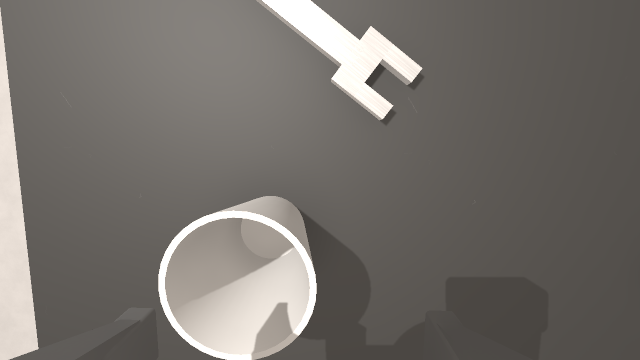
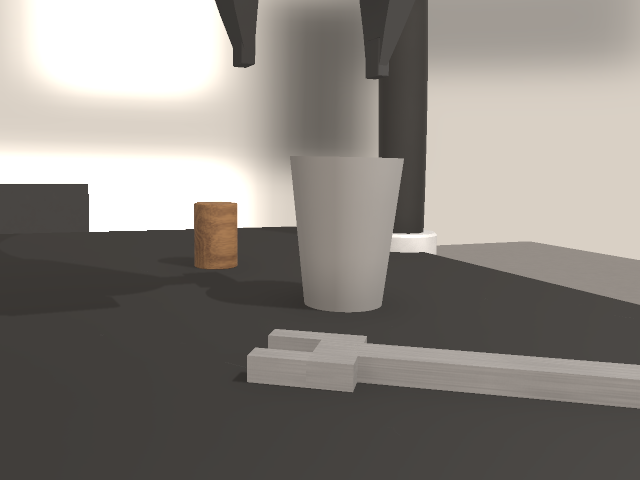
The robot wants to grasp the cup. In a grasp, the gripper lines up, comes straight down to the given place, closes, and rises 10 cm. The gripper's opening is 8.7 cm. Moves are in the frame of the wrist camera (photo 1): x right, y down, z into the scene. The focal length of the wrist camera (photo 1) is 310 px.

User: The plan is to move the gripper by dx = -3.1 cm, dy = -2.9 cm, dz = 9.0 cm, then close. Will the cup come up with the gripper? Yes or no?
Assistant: Yes

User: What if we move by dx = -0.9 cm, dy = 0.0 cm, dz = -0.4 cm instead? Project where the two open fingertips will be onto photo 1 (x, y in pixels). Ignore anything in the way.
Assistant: (122, 339) and (399, 342)

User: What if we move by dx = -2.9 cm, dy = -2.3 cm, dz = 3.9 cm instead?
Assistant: (138, 240) and (330, 242)
